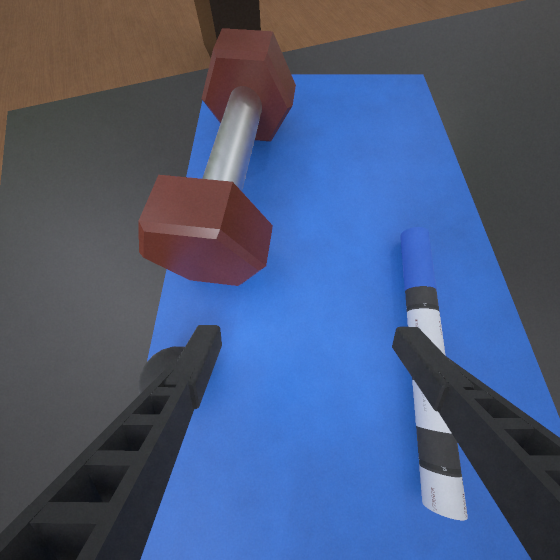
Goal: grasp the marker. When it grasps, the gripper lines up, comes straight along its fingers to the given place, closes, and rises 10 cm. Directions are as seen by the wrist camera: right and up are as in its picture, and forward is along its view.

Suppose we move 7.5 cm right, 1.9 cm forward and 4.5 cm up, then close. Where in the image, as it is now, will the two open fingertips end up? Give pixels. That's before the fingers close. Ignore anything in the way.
(394, 227) and (535, 228)

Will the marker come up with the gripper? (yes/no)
no

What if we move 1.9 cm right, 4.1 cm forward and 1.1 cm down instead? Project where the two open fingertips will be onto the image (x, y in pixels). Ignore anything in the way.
(273, 337) and (391, 338)
